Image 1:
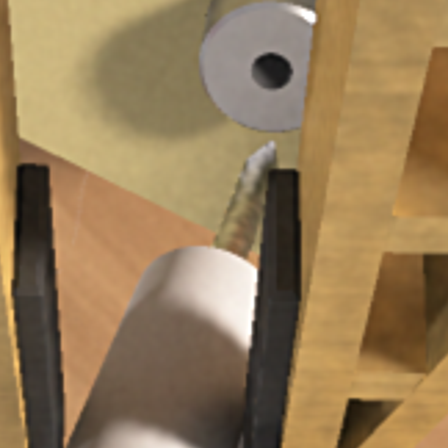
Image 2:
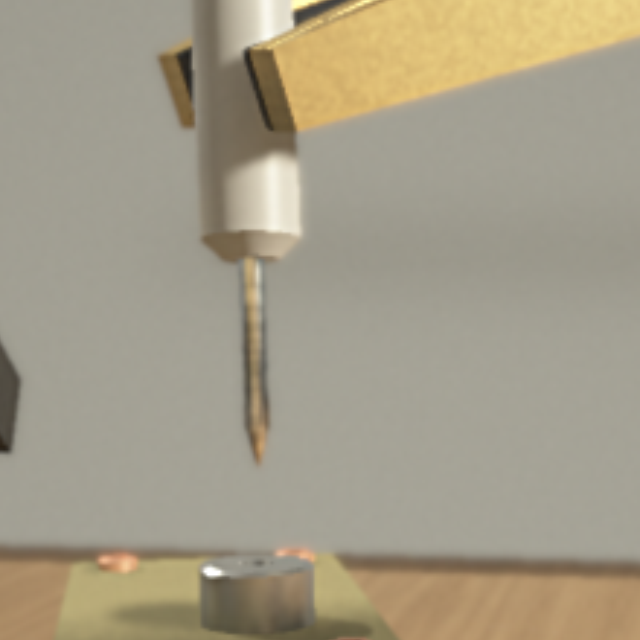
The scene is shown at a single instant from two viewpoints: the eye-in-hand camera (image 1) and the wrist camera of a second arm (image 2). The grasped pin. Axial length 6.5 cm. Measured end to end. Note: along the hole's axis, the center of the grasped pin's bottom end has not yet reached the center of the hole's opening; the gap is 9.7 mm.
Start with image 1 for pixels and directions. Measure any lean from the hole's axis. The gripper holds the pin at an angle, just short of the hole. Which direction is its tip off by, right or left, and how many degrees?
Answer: Right, 7.2 degrees

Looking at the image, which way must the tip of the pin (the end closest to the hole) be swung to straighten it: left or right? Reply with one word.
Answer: left

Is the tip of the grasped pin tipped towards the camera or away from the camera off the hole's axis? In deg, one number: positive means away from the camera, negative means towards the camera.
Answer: +2.7

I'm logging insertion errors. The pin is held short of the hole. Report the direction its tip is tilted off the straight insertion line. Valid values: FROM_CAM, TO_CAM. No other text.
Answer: FROM_CAM

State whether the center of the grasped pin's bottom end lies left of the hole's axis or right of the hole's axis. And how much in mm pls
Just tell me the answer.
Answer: Right, 0.8 mm

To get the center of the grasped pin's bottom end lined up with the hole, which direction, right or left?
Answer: Left
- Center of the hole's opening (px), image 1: x=271, y=71
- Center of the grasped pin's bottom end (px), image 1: x=272, y=142
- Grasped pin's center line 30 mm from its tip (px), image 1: x=179, y=379
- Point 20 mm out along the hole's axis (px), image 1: x=249, y=225
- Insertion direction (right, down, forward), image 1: [0.11, -0.73, 0.68]
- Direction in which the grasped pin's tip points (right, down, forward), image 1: [0.23, -0.67, 0.71]
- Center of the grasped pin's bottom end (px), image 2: x=258, y=466
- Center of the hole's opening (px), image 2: x=256, y=562
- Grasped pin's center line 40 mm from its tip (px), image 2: x=243, y=53
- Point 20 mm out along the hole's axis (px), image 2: x=251, y=360
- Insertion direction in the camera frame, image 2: [0.00, 0.99, 0.17]
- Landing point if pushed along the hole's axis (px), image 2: x=261, y=563
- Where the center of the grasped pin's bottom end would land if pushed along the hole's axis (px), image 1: x=282, y=71
